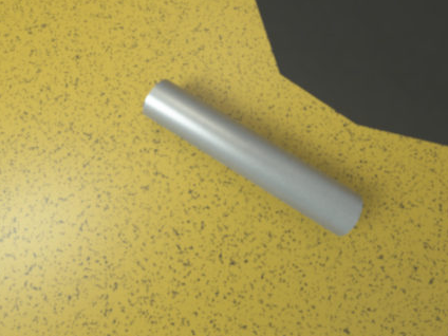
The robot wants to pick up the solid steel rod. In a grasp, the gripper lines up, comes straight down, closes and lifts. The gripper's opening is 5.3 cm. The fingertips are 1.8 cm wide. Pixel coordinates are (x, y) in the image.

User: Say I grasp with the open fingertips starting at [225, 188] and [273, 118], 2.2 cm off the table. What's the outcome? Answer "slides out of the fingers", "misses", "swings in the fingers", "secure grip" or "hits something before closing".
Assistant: slides out of the fingers
